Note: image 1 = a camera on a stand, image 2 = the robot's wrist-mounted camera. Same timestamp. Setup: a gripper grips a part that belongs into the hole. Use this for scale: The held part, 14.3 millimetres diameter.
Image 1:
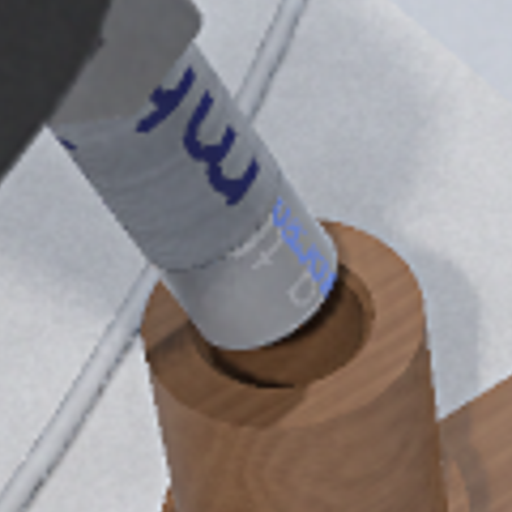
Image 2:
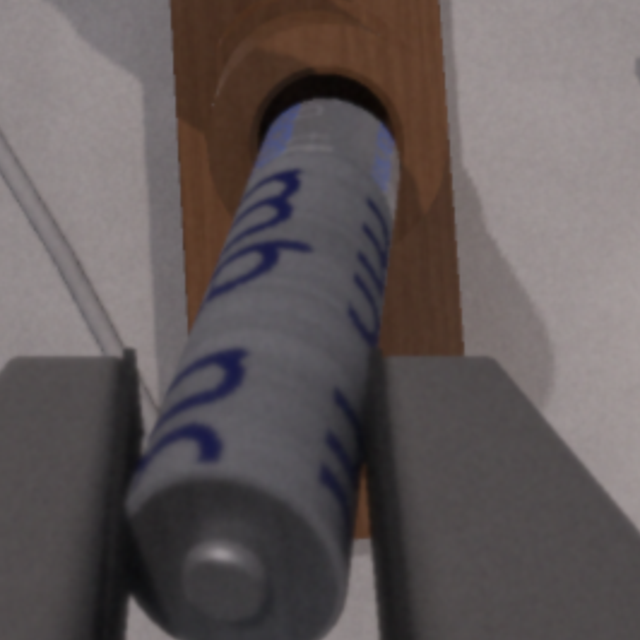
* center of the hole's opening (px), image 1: [282, 318]
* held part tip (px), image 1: [267, 288]
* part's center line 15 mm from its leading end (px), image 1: [187, 176]
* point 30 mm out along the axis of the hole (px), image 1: [242, 66]
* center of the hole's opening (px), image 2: [326, 144]
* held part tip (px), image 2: [330, 161]
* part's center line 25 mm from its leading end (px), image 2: [292, 310]
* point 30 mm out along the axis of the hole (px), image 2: [352, 210]
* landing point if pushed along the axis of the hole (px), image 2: [327, 153]
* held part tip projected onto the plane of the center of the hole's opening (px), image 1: [273, 323]

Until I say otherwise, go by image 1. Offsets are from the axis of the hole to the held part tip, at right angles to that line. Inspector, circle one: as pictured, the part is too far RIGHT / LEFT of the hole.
Left

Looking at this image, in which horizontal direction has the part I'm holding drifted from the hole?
To the left.

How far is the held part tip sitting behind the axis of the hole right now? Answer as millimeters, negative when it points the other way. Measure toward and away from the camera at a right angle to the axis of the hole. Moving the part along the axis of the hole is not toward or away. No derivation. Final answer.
-0.5

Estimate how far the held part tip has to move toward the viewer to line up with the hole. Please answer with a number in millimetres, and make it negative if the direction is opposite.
-0.5

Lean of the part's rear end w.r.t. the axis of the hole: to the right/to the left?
left

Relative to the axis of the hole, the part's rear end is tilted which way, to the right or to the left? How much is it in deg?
21 degrees left

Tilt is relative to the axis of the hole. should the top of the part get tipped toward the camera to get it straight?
yes

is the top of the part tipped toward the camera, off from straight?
no

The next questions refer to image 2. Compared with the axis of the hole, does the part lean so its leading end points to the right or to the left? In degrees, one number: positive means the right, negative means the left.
11

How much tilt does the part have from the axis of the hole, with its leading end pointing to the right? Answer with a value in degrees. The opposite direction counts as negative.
11

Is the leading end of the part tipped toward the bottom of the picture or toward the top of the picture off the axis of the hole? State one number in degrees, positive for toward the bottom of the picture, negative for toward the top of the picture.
-17

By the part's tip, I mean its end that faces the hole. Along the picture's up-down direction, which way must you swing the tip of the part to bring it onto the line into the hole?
Downward
